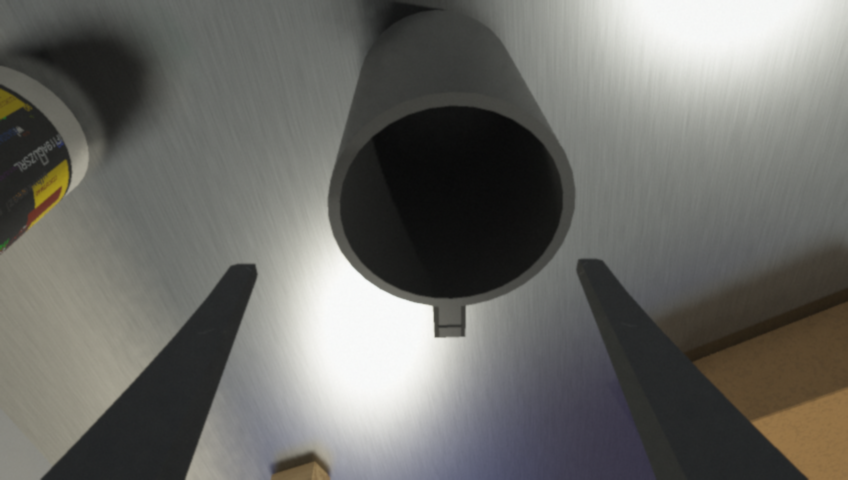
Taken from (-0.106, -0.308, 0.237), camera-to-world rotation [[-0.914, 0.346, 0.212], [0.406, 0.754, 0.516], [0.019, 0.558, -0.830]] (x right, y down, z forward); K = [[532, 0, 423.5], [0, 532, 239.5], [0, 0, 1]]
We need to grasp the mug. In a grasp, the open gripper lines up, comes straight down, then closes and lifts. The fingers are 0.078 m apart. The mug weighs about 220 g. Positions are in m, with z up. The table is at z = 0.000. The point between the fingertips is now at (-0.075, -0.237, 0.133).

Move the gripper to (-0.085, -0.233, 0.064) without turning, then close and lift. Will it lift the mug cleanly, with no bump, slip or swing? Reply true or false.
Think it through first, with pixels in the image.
Open fingertips: (335, 146) and (557, 143)
Their height above the table: 0.064 m
Way in: clear.
The fingers overlap it by 0.040 m from their tips.
Width at the pads: 0.070 m
Once gripped, the pads press on it head-on.
Weight: about 220 g
Center of mass: (442, 150), 0.010 m horizontally from the middle of where it's gripped
The pads can hold that.
Answer: true
